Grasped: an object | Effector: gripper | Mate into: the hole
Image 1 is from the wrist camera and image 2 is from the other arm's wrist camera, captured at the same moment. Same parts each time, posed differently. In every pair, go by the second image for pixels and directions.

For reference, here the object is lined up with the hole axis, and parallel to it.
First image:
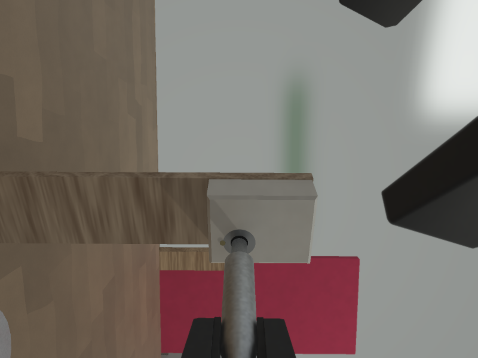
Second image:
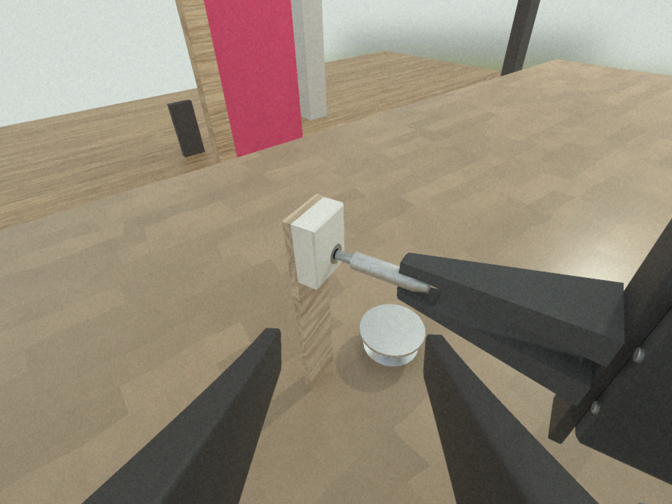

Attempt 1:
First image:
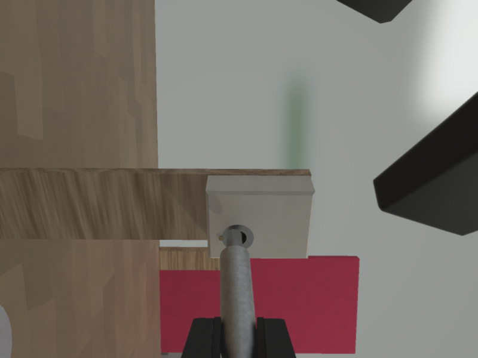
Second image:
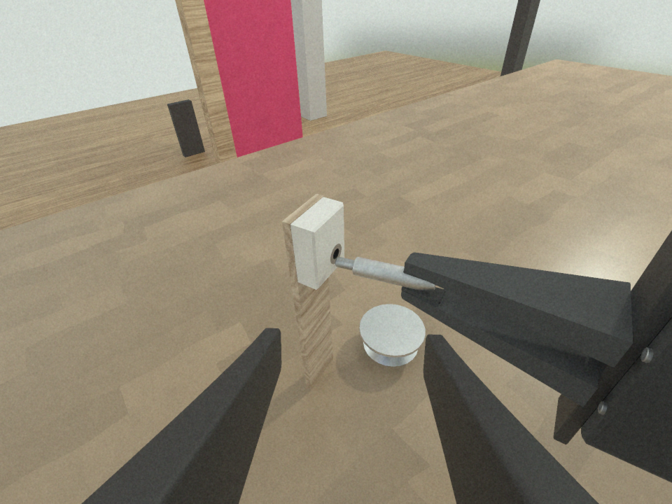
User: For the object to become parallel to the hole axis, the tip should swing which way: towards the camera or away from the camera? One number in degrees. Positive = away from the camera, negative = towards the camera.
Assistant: 3
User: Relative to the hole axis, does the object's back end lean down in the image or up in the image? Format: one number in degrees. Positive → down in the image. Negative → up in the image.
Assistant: -7
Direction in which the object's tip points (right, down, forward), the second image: [-0.91, -0.19, 0.36]

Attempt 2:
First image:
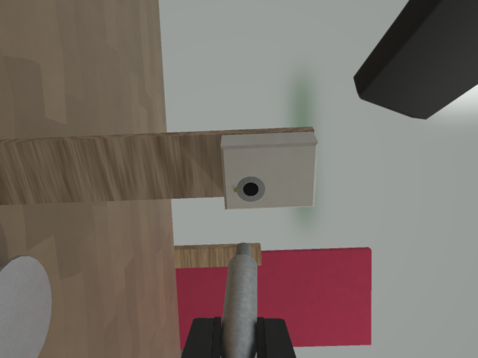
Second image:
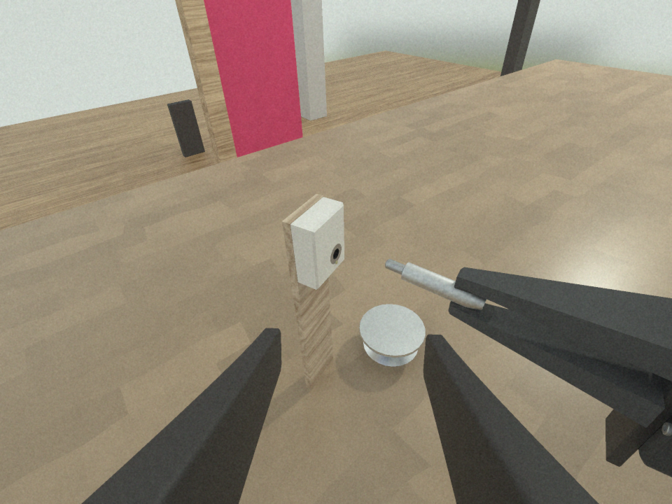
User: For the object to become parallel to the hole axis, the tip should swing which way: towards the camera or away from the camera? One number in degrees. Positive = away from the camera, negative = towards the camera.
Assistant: -1
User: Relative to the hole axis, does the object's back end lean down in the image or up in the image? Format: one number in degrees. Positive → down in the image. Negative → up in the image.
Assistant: 4
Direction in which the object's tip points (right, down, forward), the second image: [-0.83, -0.36, 0.43]

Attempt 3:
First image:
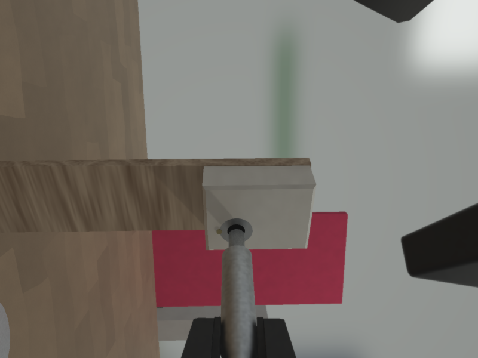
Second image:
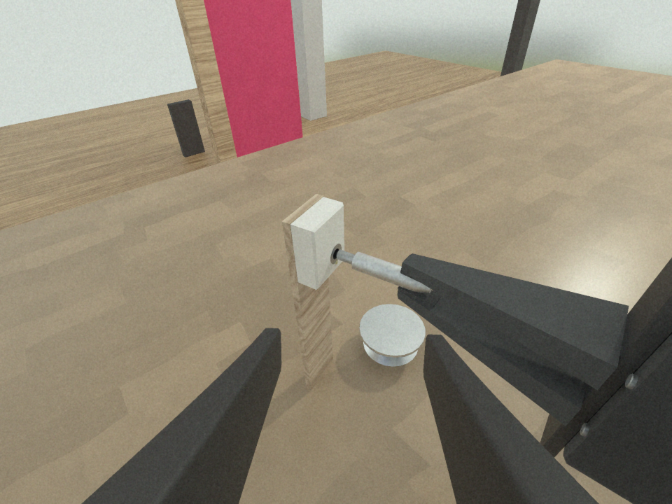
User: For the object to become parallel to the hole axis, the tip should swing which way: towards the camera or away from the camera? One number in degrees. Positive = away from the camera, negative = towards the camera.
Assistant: 1
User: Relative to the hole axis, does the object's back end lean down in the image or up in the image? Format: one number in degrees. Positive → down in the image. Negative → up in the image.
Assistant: 0
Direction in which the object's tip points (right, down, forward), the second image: [-0.86, -0.30, 0.41]

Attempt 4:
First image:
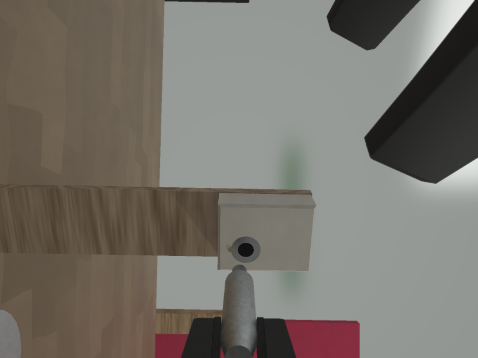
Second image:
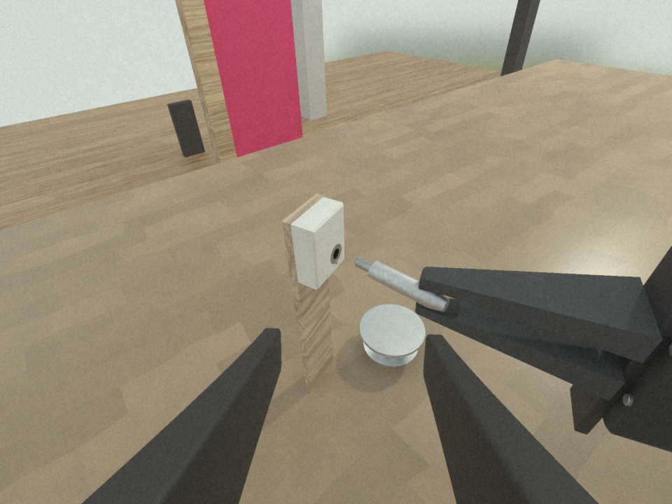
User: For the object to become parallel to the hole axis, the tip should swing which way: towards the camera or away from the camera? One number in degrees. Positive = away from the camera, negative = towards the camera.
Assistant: -6
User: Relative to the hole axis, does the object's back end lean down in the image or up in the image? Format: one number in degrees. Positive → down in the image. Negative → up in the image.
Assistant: 6
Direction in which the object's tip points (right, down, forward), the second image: [-0.77, -0.39, 0.51]

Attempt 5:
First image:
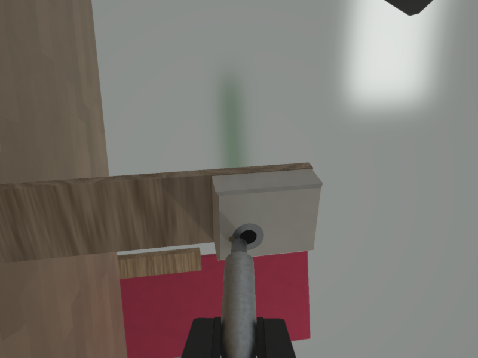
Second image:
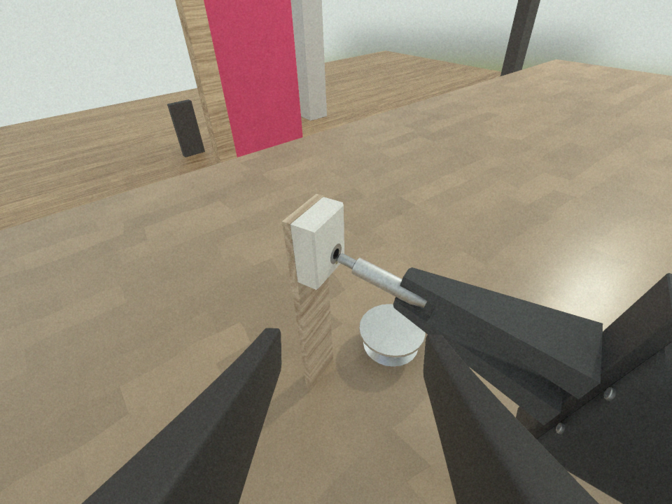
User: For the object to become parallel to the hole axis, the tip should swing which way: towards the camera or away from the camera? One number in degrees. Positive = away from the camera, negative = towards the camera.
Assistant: 7
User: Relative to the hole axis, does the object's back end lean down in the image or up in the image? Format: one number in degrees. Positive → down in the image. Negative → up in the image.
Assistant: 7
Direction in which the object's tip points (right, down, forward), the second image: [-0.85, -0.43, 0.31]
